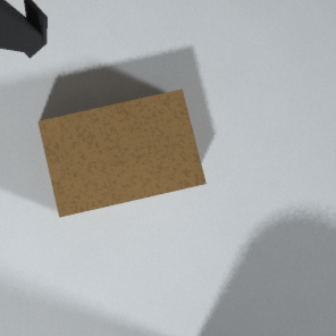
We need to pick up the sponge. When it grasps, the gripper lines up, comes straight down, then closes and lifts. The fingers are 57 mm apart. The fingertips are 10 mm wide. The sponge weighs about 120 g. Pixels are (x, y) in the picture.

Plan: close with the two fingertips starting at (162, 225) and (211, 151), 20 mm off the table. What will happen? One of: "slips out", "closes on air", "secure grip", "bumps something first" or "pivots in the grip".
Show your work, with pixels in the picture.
Way in: clear.
The fingers overlap it by 6 mm from their tips.
They meet a corner or a slope.
That's too steep for friction to hold.
Answer: slips out
